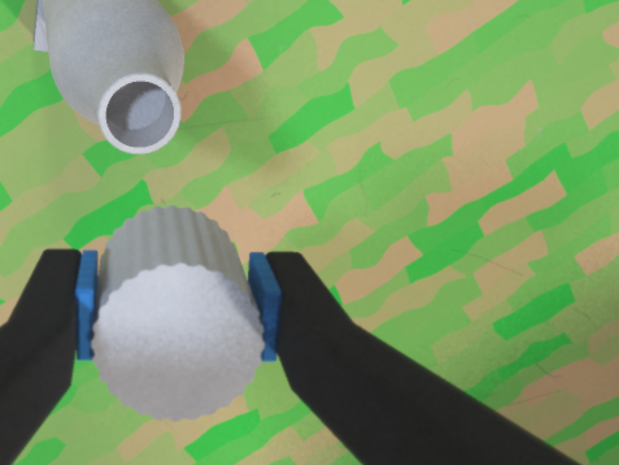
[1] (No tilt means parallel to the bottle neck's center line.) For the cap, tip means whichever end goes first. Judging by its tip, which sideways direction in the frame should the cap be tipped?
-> Left
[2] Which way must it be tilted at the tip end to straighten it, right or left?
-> left
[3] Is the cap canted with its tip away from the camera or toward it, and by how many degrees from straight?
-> Tip away from the camera, 9°
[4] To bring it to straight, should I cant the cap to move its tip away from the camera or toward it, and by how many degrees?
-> Tip toward the camera, 9°
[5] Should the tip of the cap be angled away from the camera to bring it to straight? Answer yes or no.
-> no
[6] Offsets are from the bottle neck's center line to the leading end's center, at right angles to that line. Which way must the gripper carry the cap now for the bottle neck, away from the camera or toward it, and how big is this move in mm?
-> Toward the camera, 13.2 mm.
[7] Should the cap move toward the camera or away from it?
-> toward
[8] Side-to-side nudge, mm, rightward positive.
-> 5.0 mm
